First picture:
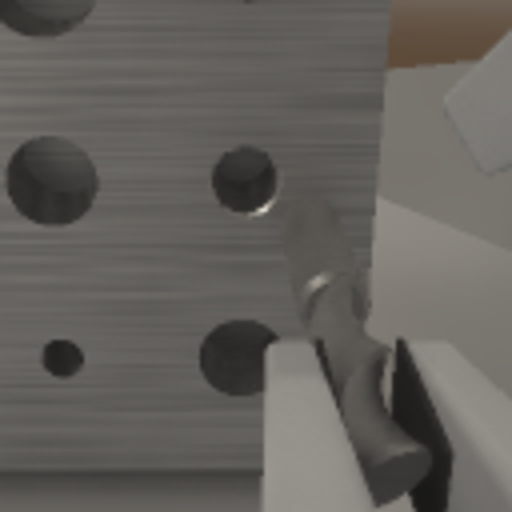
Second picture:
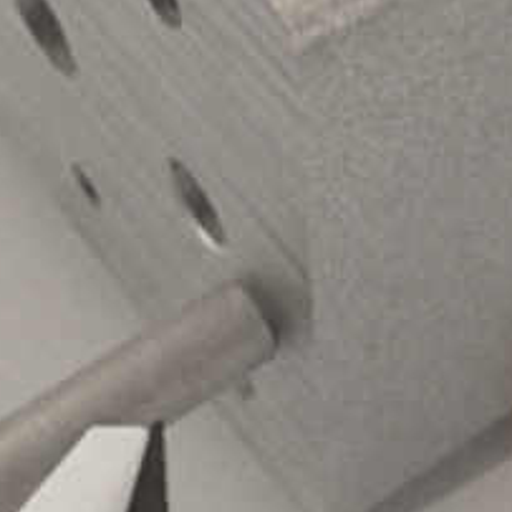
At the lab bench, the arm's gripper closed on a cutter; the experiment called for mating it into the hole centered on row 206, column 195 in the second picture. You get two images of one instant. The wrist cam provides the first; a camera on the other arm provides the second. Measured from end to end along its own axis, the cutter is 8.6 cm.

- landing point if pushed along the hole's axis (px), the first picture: [309, 225]
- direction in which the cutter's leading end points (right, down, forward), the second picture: [0.80, -0.55, 0.22]
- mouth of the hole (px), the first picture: [245, 182]
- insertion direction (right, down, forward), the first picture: [0.00, -0.45, 0.90]
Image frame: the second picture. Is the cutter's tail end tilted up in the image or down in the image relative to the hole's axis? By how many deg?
0°
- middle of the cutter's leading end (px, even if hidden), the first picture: [309, 225]
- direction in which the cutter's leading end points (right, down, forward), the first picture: [0.00, -0.46, 0.89]
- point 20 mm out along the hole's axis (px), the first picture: [250, 216]
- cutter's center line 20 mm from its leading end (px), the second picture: [111, 406]
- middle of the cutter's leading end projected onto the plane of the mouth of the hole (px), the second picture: [258, 312]
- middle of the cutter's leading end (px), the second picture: [256, 313]
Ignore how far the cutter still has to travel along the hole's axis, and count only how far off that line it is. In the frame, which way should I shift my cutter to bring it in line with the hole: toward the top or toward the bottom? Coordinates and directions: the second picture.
top
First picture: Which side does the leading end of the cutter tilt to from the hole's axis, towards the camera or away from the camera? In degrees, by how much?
1° towards
